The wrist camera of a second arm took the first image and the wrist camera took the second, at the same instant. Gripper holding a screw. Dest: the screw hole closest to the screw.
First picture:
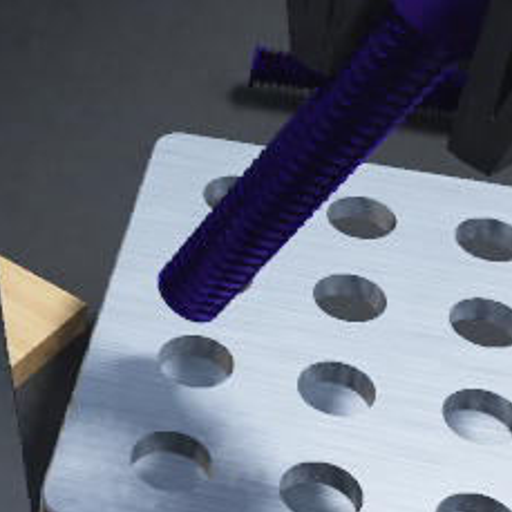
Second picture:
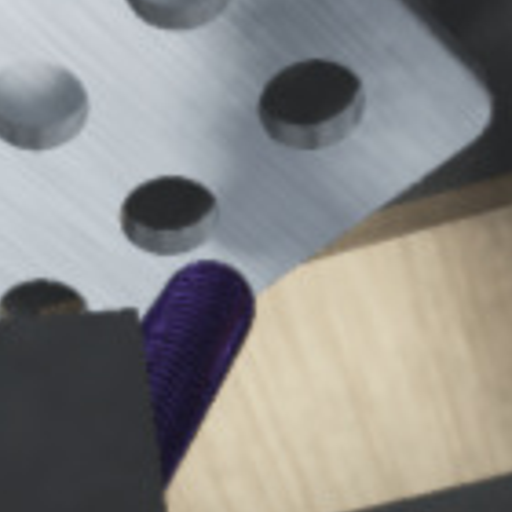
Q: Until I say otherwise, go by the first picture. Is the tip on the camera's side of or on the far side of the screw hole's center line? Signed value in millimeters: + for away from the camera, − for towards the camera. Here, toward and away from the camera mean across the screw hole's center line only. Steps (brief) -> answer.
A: The first picture: tip at (187, 294), screw hole at (195, 361)
The second picture: tip at (210, 303), screw hole at (169, 216)
Let g be the gap along the axis, d the offset away from the first picture's camera, and s the offset to the right in the first picture
s ≈ -2.5 mm
In the first picture it looks 8.6 mm out along the axis: 0.72 g + 0.69 d + 0.01 s = 8.6
In the second picture it looks 3.6 mm across the axis (right is positive): -0.72 d - 0.7 s = 3.6
Solving: g = 14.4 mm, d = -2.6 mm
=> -2.6
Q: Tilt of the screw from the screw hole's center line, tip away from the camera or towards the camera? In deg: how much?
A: 4° away
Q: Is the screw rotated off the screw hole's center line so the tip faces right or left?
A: Left
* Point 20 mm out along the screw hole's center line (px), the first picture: (213, 252)
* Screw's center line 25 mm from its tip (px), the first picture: (295, 174)
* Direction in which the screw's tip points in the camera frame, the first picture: [-0.40, 0.52, 0.75]
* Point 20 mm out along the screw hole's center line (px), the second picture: (176, 344)
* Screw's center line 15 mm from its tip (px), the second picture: (176, 360)
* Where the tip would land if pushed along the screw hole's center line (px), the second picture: (203, 214)
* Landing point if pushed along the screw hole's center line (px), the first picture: (176, 371)
